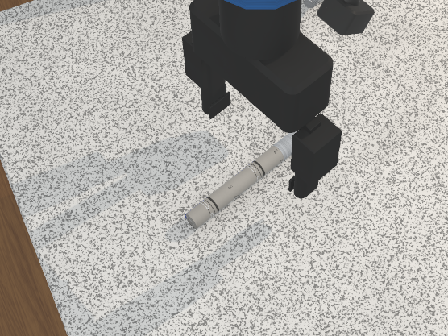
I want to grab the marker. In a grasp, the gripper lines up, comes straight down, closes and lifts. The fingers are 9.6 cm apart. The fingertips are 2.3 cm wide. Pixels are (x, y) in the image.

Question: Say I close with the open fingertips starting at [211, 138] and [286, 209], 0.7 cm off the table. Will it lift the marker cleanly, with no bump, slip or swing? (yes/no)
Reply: yes
